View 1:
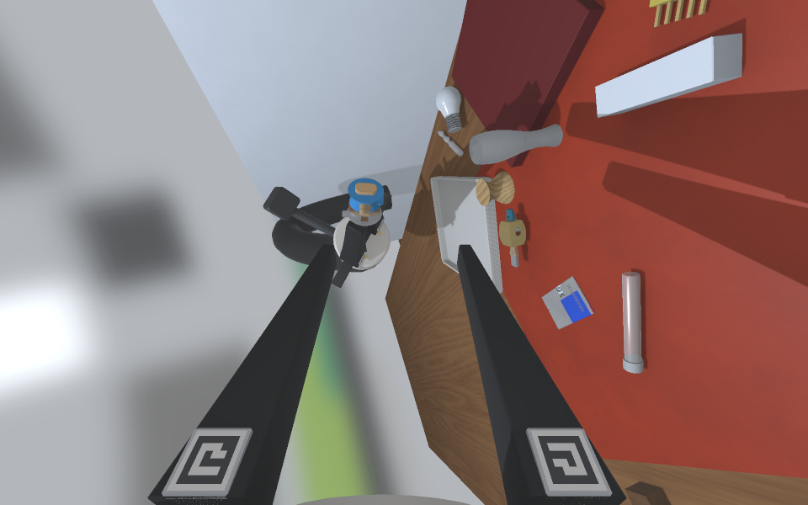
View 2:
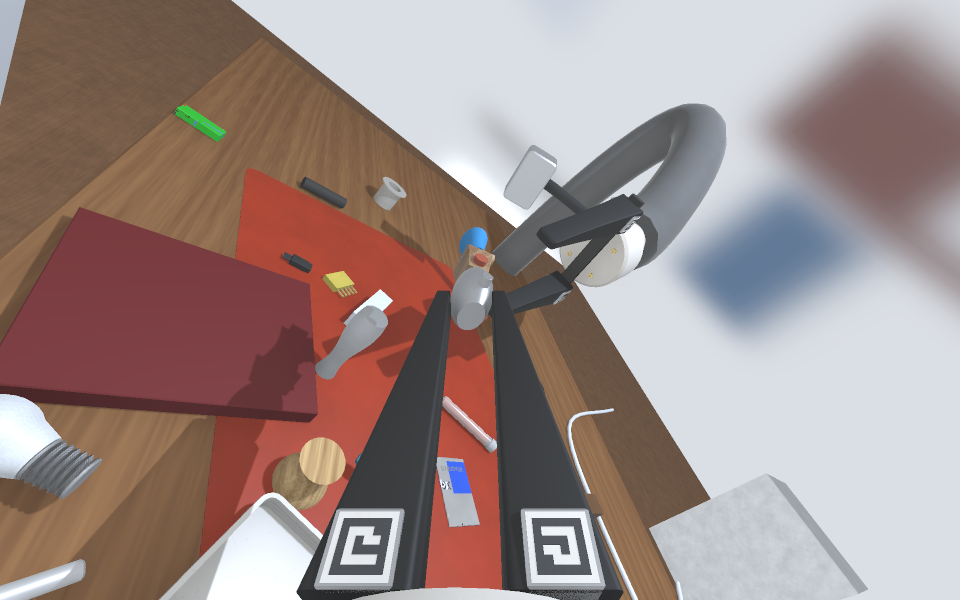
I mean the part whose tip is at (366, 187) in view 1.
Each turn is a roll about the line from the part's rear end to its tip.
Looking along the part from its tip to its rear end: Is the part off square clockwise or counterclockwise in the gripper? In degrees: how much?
counterclockwise, 26.3°
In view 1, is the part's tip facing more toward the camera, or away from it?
toward
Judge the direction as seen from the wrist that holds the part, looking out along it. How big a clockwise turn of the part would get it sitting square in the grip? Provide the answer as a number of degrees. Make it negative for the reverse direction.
-26.3
